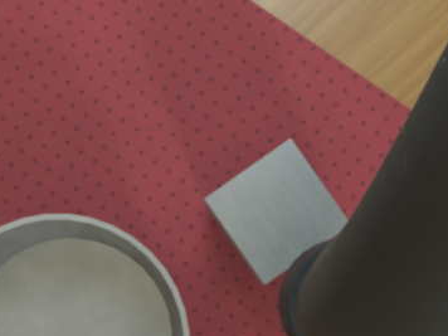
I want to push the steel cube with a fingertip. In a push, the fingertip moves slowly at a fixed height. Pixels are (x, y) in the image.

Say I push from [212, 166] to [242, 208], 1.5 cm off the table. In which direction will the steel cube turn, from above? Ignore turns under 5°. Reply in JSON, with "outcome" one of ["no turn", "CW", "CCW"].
{"outcome": "CCW"}

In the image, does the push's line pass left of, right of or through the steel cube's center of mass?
Left of it

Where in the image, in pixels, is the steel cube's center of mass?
[274, 214]

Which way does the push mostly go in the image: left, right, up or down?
down
